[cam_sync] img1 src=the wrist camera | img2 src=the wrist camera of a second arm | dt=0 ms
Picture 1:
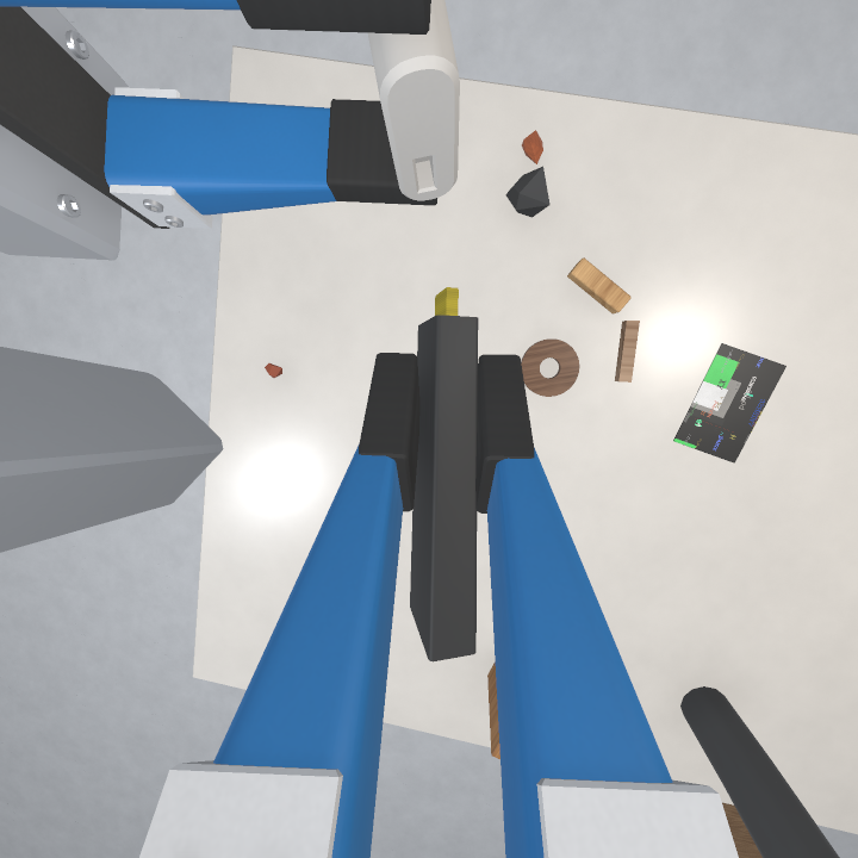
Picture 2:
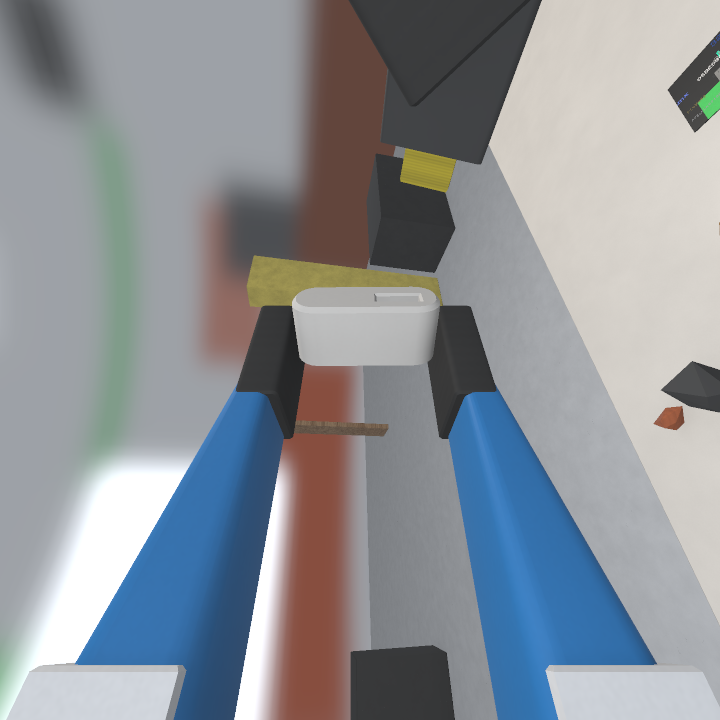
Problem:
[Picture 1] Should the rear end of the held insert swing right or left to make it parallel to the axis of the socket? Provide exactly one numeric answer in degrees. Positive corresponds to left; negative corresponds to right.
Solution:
-12
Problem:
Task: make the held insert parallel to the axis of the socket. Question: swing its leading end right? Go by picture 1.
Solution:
No
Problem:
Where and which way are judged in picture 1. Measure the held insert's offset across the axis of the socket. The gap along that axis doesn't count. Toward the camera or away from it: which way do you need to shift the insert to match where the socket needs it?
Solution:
Toward
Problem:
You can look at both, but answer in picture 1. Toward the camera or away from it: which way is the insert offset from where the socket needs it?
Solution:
Away
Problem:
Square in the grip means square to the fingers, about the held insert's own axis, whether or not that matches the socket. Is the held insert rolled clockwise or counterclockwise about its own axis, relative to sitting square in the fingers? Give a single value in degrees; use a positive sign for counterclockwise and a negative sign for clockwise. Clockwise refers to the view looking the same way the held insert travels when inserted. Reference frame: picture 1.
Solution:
-17
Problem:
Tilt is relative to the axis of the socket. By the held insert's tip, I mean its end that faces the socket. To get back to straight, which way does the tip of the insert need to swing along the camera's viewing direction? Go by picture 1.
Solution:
Away from the camera
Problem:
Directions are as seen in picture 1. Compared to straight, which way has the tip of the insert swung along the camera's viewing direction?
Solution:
Toward the camera
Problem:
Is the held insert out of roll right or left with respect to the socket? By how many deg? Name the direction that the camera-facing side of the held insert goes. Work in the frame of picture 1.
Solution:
17 degrees right
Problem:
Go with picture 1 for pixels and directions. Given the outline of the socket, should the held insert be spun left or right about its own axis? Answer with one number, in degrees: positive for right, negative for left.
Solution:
-17
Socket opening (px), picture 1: (425, 175)
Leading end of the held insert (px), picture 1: (446, 291)
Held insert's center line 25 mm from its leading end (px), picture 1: (444, 403)
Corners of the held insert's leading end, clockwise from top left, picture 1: (435, 295), (446, 287), (458, 288), (446, 296)
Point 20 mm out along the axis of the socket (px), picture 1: (442, 267)
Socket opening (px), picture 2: (398, 297)
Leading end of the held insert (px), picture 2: (424, 184)
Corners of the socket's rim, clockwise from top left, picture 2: (376, 294), (418, 293), (420, 300), (376, 300)
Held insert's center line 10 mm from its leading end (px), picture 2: (438, 124)
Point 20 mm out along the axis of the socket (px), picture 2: (403, 207)
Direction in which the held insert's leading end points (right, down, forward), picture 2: [-0.12, 0.67, 0.73]
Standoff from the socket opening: 24 mm
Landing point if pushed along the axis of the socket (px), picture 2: (414, 297)
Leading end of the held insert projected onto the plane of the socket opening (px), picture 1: (426, 186)
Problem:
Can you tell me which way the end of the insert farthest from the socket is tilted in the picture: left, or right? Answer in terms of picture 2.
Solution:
Right
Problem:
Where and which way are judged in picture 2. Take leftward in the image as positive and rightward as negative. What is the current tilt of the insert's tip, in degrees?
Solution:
9°
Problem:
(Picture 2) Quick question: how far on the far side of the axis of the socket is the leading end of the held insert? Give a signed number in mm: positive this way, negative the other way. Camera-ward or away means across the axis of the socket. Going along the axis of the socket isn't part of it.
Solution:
1
